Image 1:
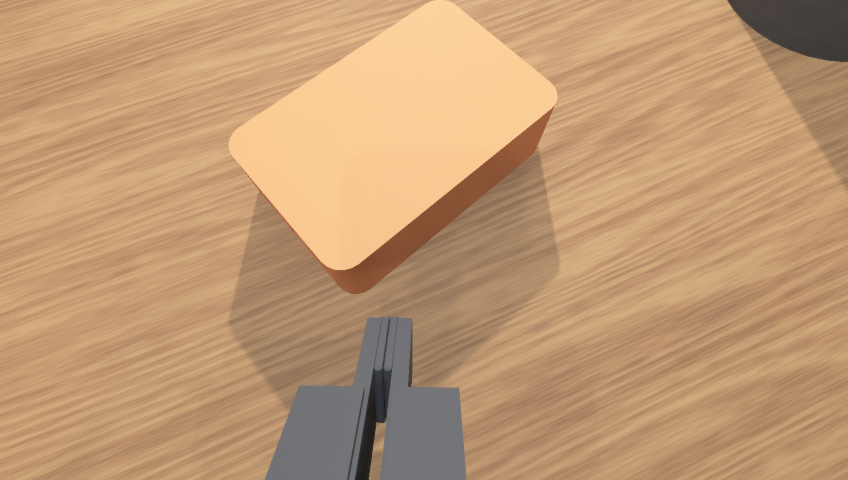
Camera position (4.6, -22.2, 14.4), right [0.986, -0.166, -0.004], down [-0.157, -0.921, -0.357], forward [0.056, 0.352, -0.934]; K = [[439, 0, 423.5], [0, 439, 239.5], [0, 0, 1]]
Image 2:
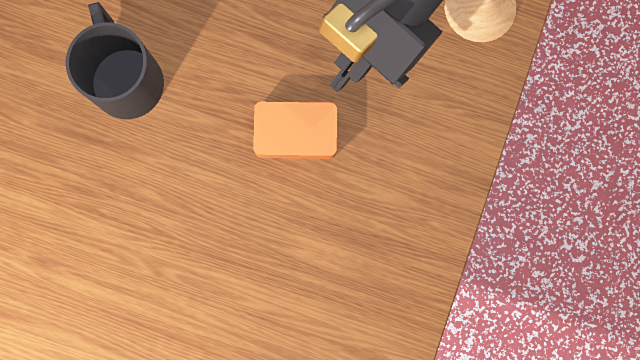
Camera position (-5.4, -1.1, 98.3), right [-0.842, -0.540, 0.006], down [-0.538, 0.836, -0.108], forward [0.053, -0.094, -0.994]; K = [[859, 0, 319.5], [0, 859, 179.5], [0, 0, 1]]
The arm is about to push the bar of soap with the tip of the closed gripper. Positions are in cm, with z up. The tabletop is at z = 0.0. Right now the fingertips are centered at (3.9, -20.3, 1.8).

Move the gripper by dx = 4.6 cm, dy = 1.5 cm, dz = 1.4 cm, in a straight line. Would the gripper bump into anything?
No.

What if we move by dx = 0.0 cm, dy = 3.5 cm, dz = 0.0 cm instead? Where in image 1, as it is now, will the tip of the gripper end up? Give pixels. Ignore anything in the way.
(375, 227)

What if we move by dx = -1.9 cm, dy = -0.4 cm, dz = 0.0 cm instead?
(325, 368)
